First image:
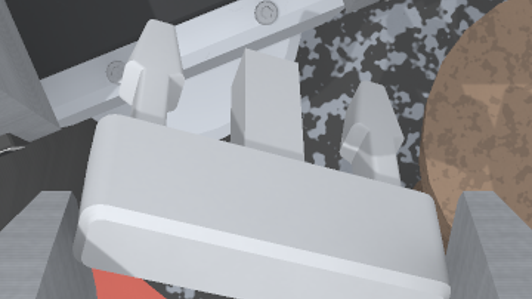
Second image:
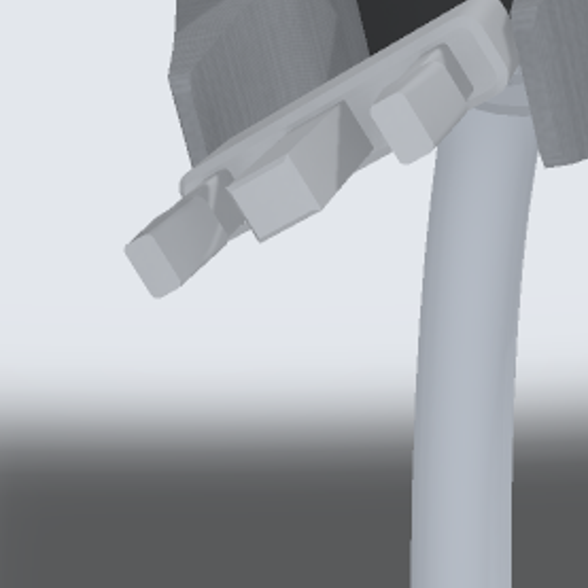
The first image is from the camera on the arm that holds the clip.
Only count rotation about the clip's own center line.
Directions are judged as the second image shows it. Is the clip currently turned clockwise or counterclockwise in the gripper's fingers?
counterclockwise
